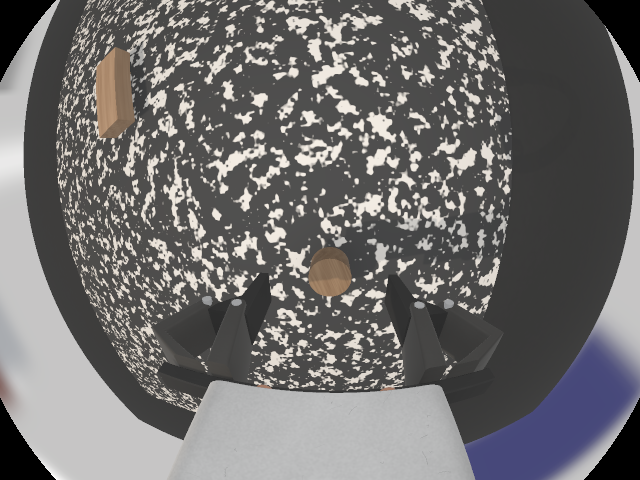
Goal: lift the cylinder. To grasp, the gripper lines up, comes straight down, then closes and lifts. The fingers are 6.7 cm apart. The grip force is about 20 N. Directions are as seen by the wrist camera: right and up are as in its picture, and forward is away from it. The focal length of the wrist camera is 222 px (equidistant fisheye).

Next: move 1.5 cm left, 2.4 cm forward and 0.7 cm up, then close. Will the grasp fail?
No.
